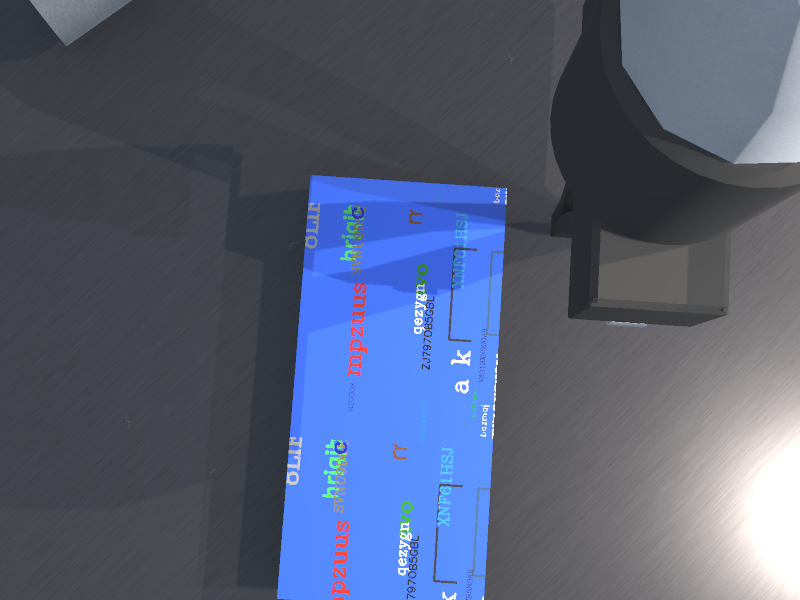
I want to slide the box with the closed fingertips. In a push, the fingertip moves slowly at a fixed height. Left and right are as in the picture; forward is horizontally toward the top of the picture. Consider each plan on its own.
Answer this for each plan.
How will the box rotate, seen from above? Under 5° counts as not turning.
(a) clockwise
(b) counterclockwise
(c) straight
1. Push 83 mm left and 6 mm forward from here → b
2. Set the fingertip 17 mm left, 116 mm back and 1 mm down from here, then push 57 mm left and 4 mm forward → a
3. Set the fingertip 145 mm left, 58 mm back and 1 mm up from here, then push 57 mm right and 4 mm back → c
